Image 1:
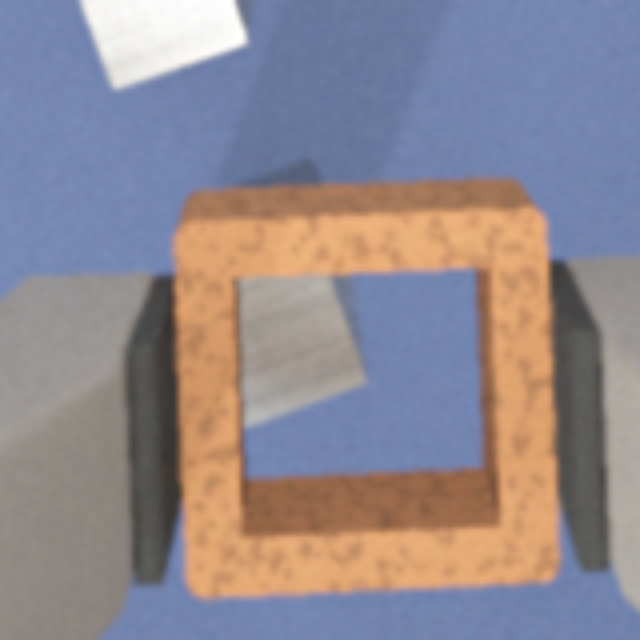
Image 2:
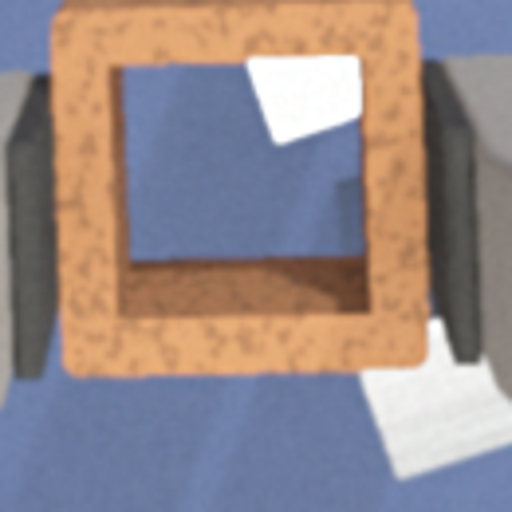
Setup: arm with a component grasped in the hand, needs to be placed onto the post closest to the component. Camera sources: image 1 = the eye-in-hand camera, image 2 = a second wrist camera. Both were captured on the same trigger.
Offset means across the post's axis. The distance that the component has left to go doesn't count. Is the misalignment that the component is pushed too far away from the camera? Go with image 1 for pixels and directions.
No

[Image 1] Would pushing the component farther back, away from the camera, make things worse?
No

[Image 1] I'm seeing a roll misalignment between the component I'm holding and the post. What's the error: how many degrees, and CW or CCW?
18° CW

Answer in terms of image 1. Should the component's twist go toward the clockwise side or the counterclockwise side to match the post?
counterclockwise

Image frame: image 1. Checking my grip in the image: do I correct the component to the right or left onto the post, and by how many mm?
Left, 6 mm

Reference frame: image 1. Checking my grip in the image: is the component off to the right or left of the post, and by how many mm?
Right, 6 mm
